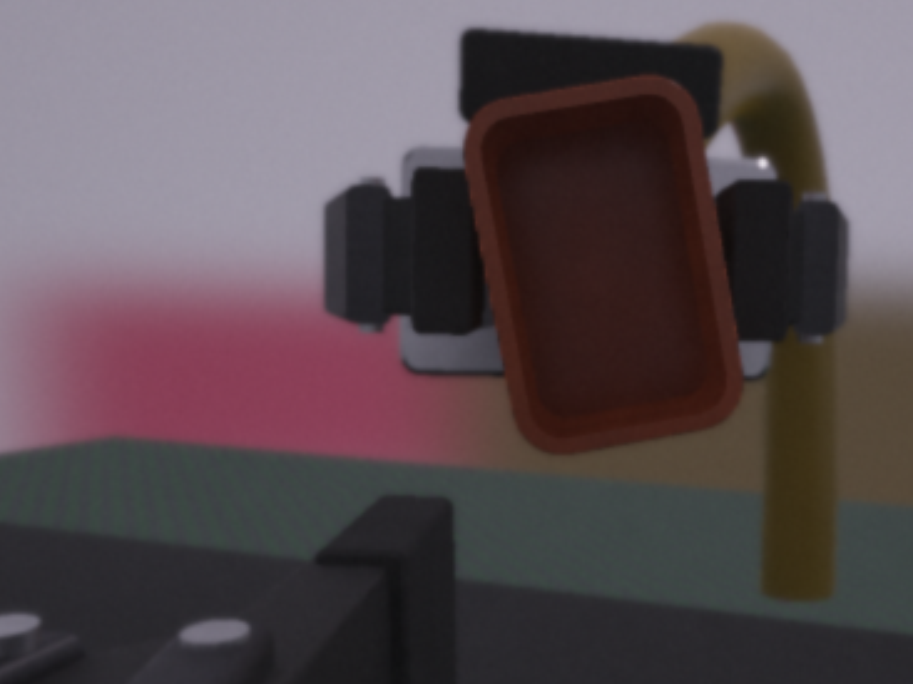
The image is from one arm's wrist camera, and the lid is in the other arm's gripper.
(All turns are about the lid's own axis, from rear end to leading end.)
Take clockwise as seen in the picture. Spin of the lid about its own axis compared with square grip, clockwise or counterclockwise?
Counterclockwise
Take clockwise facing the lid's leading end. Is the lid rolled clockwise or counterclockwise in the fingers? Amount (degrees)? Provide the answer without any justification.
Counterclockwise, 11.6 degrees
